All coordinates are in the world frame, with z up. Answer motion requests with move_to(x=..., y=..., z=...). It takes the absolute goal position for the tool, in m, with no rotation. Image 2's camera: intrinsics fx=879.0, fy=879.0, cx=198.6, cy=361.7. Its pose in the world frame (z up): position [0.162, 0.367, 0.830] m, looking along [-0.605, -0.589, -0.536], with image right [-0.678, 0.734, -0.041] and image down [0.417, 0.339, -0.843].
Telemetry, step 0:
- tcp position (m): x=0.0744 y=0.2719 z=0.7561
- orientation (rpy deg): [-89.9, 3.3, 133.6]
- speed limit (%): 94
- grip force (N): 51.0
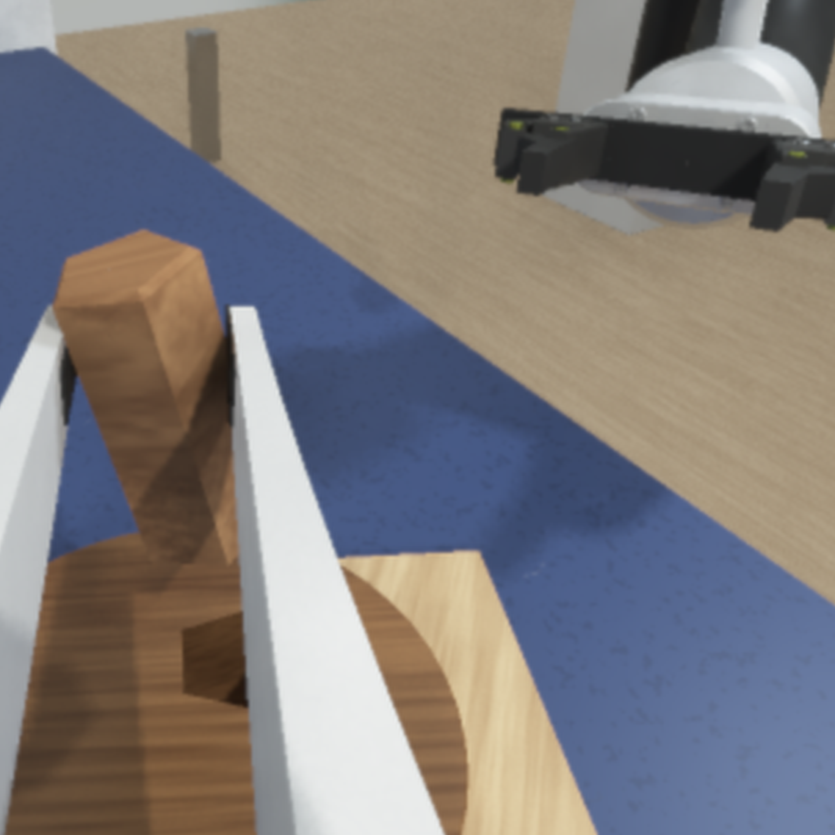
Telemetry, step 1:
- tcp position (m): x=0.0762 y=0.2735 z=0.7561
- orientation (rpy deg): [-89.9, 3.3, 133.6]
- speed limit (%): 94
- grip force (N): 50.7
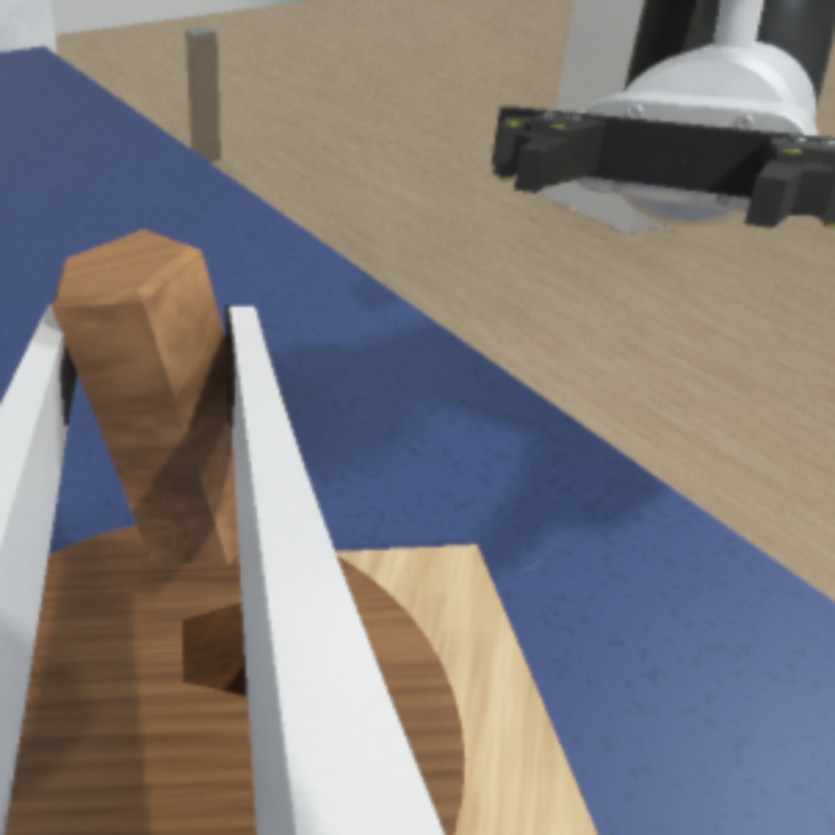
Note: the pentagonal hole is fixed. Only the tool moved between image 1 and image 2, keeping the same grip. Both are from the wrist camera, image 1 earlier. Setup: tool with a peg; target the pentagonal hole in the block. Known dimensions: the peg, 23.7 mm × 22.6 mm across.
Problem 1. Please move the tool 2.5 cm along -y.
move_to(x=0.0762, y=0.2485, z=0.7561)
